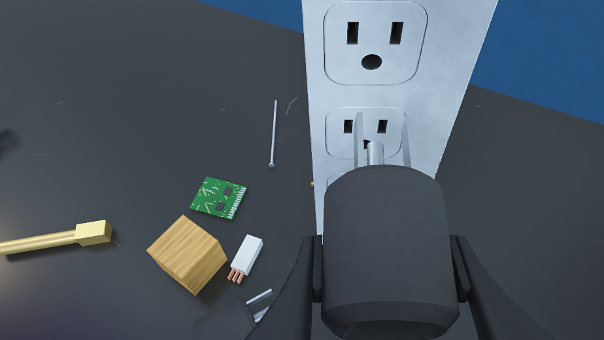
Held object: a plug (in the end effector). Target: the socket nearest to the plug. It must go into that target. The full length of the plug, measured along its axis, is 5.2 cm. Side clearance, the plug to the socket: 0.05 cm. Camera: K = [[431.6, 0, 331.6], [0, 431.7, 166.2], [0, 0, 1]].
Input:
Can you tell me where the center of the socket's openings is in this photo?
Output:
(373, 47)

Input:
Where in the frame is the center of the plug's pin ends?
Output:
(378, 132)

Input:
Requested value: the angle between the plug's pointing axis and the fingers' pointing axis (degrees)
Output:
21

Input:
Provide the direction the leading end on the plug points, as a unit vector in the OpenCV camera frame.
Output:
[0.01, -0.85, 0.53]

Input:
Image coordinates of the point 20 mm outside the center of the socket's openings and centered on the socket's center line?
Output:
(376, 96)

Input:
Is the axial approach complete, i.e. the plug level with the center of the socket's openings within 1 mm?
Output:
no

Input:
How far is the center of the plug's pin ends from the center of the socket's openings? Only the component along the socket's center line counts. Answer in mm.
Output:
29.2 mm

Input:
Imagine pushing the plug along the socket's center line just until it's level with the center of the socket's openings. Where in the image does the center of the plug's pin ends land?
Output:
(372, 58)

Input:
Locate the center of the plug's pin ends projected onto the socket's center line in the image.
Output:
(379, 121)

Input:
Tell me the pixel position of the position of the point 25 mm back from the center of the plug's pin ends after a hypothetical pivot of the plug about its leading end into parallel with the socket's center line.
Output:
(385, 213)

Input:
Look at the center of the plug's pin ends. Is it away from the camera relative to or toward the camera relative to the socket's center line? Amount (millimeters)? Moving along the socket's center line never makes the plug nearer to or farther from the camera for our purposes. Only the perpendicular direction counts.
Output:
4.4 mm away

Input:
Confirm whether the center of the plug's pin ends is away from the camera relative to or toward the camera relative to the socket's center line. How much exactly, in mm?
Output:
4.4 mm away

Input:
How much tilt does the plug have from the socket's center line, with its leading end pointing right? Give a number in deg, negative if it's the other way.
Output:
+1

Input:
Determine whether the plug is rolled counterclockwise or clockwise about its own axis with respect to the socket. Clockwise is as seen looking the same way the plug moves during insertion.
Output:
clockwise

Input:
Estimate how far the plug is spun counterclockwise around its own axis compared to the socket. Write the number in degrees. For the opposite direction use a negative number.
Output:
-5

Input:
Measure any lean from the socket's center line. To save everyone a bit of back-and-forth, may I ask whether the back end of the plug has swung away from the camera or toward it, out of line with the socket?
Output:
Away

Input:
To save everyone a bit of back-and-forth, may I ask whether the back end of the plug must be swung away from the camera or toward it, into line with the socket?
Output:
Toward
